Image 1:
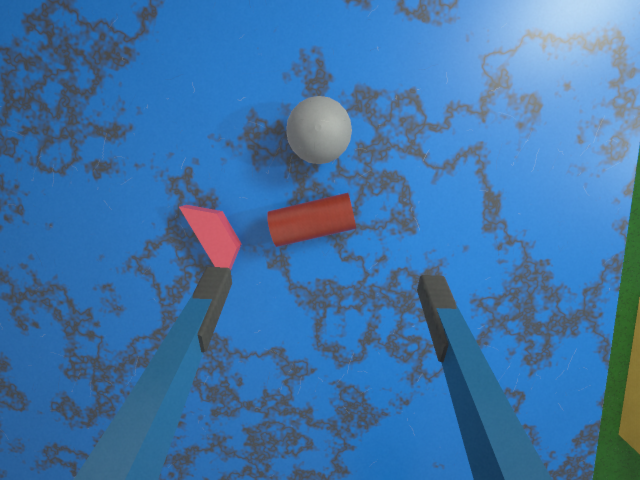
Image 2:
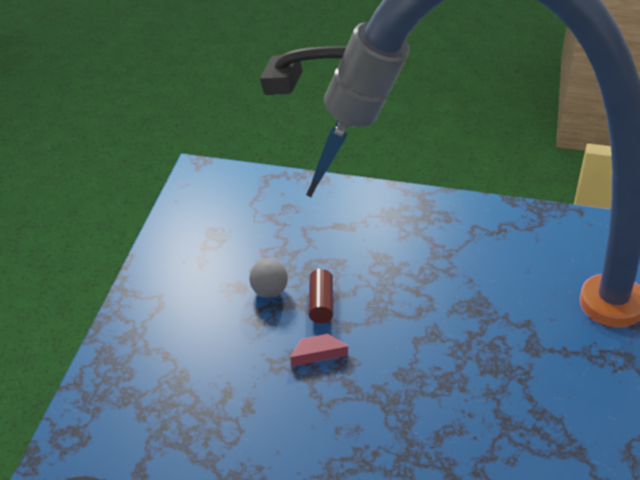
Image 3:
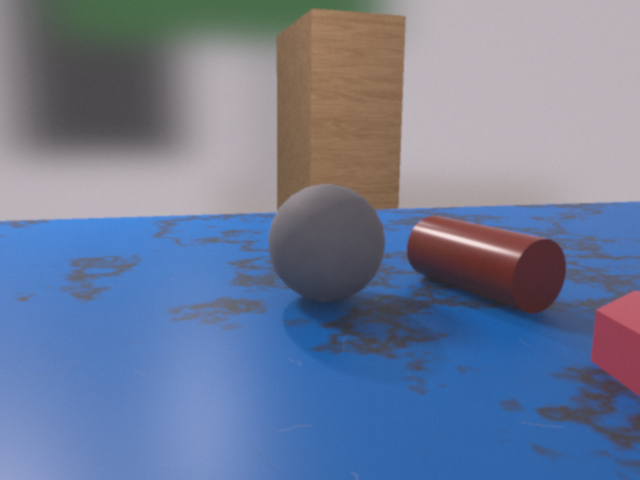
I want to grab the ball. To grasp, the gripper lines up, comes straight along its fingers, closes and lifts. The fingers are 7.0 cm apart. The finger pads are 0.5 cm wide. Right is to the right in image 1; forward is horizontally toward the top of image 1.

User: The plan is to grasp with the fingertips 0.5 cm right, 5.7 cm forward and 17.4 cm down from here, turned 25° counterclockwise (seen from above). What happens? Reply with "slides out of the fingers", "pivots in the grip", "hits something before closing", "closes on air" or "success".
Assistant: slides out of the fingers
